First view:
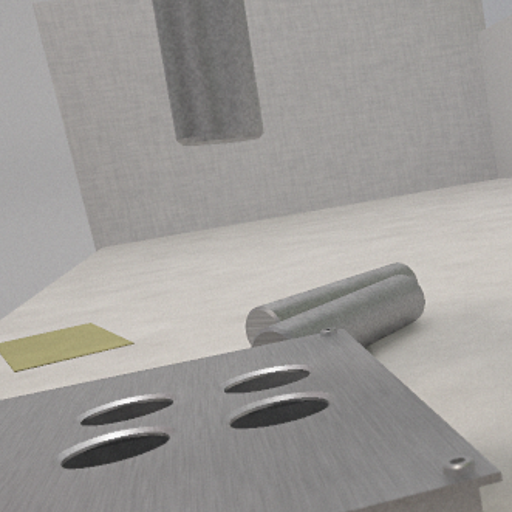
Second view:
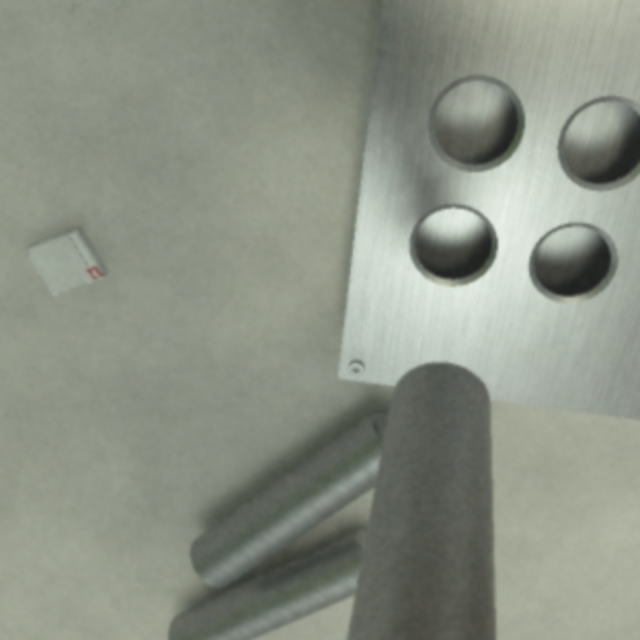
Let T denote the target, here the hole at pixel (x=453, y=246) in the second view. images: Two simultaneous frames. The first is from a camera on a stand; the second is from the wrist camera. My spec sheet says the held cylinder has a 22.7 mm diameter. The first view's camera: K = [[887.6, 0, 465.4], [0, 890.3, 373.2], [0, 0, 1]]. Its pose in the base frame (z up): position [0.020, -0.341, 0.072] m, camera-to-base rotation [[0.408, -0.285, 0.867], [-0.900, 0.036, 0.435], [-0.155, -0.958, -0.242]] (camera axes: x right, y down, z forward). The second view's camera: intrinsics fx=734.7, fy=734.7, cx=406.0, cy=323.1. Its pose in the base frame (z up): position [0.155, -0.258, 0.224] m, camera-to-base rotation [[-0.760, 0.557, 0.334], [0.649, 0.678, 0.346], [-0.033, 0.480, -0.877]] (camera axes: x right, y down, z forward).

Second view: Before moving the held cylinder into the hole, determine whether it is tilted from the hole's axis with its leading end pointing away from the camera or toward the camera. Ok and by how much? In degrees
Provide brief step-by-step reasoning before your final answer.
If it were straight, the held cylinder would be seen about 35° from end-on
It's seen about 35° from end-on
Its rear end leans 35 - 35 = 0°
=> 0°
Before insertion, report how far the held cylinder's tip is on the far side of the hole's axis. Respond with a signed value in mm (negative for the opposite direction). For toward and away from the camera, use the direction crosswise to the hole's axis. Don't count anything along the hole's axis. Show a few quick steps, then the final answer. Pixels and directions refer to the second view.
The second view: leading end at (441, 401), hole at (453, 246)
The first view: leading end at (221, 141), hole at (266, 378)
Let g be the gap along the axis, d the offset away from the second view's camera, and s the offset to the right in the second view
s ≈ -4.6 mm
In the second view it looks 35.1 mm out along the axis: 0.39 g + 0.92 d + 0.02 s = 35.1
In the first view it looks 63.7 mm out along the axis: 0.98 g + 0.2 d - 0.05 s = 63.7
Solving: g = 62.4 mm, d = 11.8 mm
=> 11.8
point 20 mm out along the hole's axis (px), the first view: (250, 305)
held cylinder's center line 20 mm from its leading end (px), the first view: (208, 62)
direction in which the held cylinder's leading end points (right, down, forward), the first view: [0.11, 0.97, 0.22]
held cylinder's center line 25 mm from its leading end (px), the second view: (435, 472)
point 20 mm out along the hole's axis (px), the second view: (455, 275)
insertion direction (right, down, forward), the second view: [0.03, -0.48, 0.88]
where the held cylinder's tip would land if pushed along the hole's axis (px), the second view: (439, 283)
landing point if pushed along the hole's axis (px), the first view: (270, 368)
